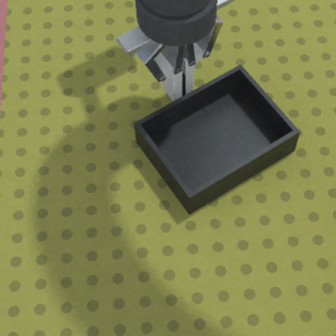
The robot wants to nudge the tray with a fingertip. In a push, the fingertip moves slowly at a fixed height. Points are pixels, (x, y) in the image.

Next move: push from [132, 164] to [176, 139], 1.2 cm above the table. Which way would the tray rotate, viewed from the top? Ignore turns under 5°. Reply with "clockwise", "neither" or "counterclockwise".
clockwise
